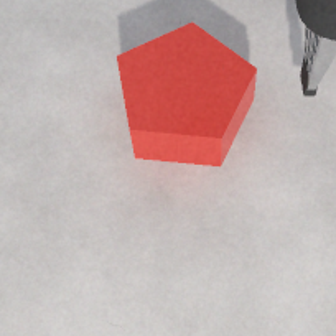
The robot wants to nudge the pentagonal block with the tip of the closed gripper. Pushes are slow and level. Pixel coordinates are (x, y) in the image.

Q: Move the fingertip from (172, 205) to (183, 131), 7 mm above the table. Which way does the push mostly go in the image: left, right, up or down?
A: up

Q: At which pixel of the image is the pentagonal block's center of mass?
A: (184, 97)

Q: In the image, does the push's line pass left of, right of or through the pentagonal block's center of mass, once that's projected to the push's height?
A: Through it

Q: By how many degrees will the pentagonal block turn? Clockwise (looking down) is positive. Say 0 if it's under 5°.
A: 0
